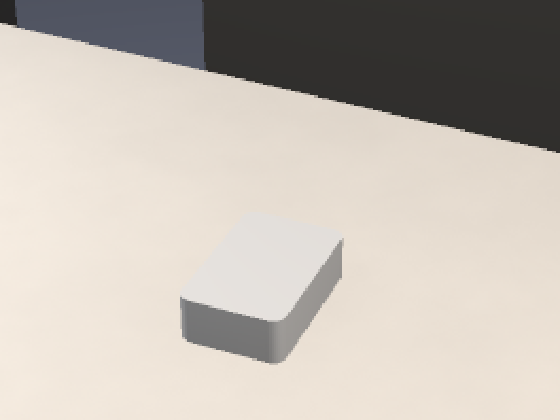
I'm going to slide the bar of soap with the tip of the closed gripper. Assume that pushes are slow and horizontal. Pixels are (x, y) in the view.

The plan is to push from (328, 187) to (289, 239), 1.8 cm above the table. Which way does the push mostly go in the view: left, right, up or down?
down

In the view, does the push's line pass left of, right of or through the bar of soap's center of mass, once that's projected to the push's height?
Through it

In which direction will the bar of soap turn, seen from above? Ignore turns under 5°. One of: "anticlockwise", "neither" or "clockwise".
neither
